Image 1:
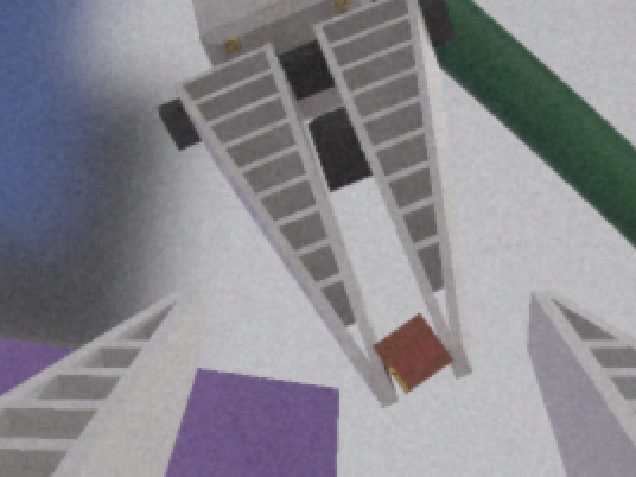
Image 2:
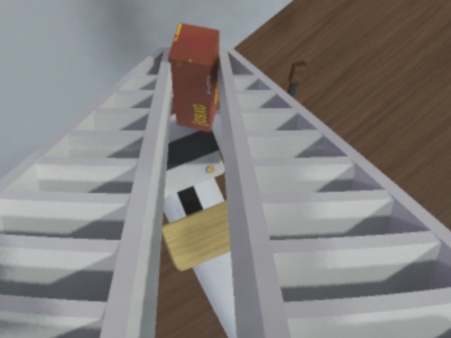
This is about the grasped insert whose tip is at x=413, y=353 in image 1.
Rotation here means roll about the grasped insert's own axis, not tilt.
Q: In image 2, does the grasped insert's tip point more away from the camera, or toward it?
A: away
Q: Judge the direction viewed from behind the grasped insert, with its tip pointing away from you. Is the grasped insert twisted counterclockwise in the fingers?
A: no
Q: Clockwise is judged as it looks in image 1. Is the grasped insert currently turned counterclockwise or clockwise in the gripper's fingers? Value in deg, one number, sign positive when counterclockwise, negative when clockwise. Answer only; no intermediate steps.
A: 14
